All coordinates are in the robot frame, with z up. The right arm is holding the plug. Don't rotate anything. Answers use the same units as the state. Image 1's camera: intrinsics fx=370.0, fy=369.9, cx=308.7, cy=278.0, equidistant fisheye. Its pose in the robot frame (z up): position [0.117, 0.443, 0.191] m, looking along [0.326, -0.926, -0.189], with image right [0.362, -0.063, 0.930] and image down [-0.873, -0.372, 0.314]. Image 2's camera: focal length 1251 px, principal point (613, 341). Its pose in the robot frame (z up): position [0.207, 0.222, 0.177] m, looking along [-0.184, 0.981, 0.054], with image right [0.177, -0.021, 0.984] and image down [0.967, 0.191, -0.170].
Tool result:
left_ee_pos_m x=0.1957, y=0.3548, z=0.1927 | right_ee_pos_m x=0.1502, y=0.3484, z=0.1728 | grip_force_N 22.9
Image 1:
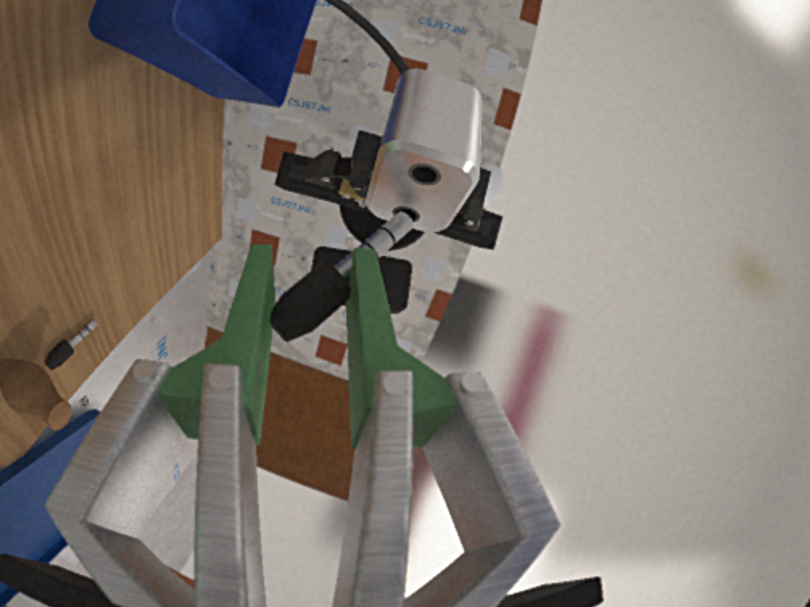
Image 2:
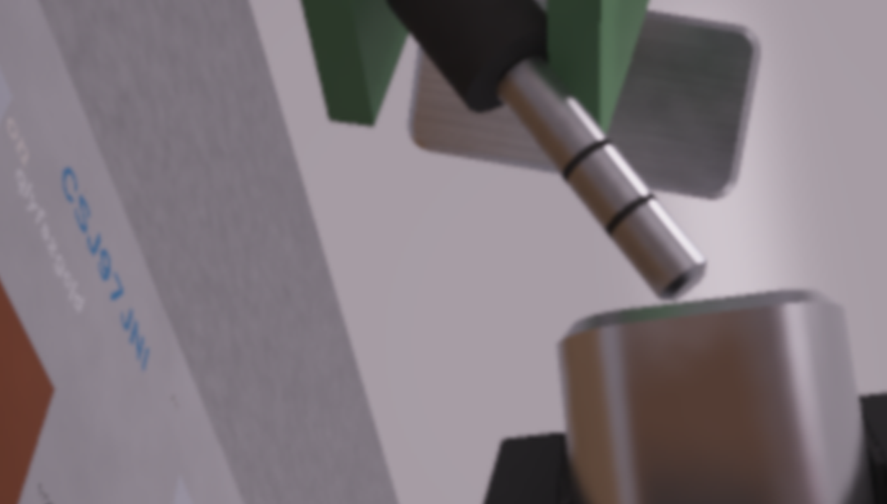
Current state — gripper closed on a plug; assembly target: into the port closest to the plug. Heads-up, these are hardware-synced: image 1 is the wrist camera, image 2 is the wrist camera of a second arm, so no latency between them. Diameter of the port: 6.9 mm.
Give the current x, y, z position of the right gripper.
x=0.1502, y=0.3484, z=0.1728

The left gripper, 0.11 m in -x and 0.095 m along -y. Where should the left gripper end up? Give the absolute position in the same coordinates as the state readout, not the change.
x=0.0857, y=0.2598, z=0.1927

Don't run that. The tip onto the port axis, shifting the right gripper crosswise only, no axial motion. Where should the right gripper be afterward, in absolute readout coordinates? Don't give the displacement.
x=0.1502, y=0.3453, z=0.1725
